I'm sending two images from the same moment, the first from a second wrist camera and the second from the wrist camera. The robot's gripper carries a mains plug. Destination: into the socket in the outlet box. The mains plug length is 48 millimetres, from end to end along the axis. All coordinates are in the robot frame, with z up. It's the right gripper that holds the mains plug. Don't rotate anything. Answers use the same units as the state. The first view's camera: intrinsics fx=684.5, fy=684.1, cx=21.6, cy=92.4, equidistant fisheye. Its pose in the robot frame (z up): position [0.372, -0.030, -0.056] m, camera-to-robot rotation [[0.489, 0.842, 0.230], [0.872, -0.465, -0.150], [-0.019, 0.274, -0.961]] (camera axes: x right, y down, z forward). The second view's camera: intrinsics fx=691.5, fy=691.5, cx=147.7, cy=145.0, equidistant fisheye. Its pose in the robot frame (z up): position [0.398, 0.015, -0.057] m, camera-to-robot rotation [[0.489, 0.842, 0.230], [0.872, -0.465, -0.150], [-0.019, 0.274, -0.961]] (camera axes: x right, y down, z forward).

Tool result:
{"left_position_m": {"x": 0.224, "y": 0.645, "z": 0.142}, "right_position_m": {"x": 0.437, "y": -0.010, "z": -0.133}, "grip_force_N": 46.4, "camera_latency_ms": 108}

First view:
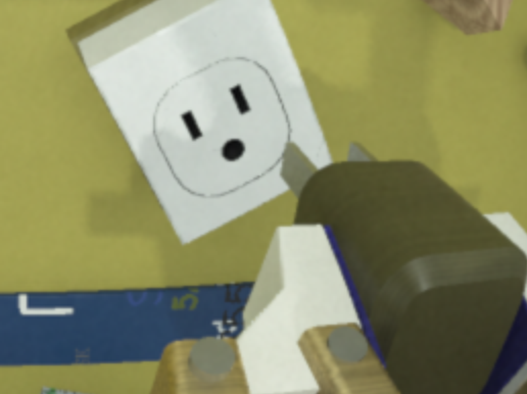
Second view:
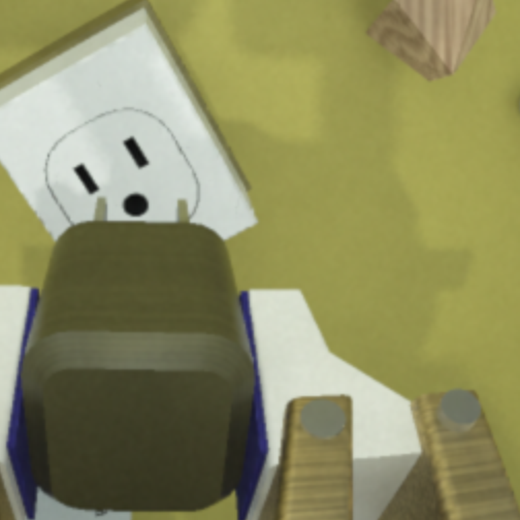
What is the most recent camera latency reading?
108 ms
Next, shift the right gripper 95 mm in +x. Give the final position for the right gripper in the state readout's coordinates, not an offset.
{"x": 0.532, "y": -0.010, "z": -0.133}
